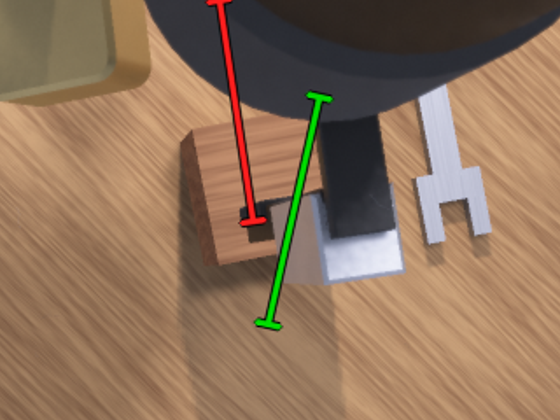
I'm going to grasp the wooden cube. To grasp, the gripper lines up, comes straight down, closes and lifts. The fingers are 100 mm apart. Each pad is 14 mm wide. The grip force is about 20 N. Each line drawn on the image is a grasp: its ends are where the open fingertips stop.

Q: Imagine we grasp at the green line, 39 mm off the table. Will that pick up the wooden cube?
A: Yes
